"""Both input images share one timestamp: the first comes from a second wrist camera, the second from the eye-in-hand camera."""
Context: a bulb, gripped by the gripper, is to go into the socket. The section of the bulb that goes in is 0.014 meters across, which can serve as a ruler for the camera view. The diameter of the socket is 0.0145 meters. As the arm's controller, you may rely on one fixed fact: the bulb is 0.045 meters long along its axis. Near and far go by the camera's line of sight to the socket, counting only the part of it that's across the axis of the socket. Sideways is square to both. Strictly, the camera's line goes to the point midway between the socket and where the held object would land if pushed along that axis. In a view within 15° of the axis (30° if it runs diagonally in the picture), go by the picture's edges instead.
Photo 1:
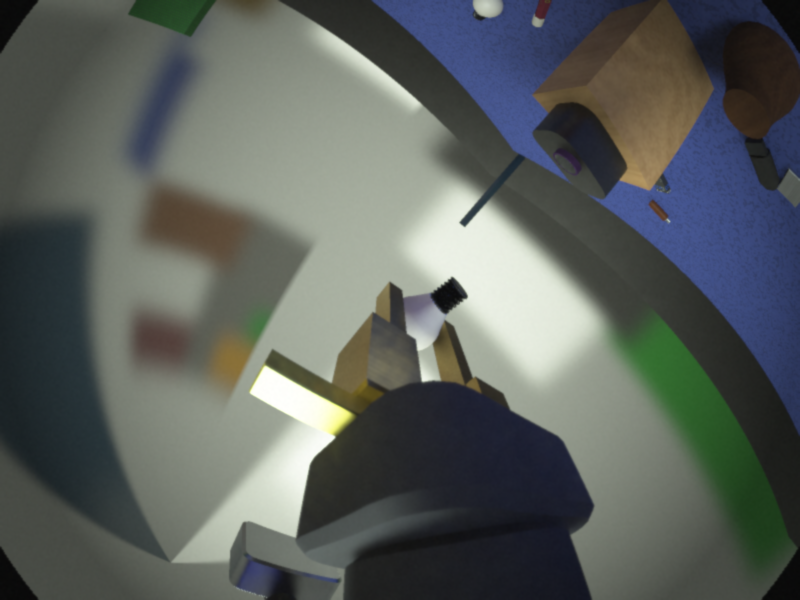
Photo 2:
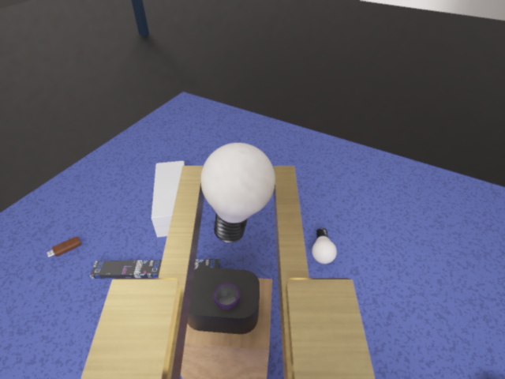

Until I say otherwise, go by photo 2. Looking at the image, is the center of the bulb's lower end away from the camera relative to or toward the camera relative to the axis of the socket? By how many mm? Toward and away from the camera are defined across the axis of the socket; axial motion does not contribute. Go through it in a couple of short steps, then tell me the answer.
Photo 2: leading end at (229, 231), socket at (226, 294)
Photo 1: leading end at (460, 286), socket at (565, 164)
Let g be the gap along the axis, d the offset away from photo 2's camera, and s the offset to the right in photo 2
s ≈ 4.3 mm
In photo 2 it looks 26.8 mm out along the axis: 0.49 g + 0.87 d - 0.02 s = 26.8
In photo 1 it looks 75.3 mm out along the axis: 0.94 g + 0.32 d - 0.1 s = 75.3
Solving: g = 86.7 mm, d = -17.9 mm
=> toward, 17.9 mm
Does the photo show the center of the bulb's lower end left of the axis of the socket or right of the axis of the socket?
right
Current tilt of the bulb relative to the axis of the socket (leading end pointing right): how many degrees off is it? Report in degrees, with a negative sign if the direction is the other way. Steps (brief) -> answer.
Leading end at (229, 231)
30 mm back along its center line: (237, 182)
If it were straight, that would be at (225, 181)
The difference has a component of 12.5 px right
At about 2.57 px/mm, that's 12.5 / 2.57 = 4.9 mm
Its tail end leans asin(4.9 / 30) = 9° that way, so its leading end points left
=> -9
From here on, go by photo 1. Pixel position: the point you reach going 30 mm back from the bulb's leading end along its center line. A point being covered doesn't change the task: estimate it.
(414, 322)
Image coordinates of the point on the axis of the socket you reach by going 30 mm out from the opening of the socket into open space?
(531, 203)
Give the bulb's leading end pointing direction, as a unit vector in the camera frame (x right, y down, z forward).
[0.73, -0.60, -0.32]
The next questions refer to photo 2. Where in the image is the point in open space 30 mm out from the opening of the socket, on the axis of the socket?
(224, 269)
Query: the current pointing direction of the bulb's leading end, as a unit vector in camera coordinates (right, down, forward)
[-0.16, 0.72, 0.67]
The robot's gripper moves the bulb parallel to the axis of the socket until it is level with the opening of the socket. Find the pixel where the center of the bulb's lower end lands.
(235, 319)
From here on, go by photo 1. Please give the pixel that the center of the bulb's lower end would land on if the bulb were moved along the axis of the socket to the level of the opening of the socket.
(575, 157)
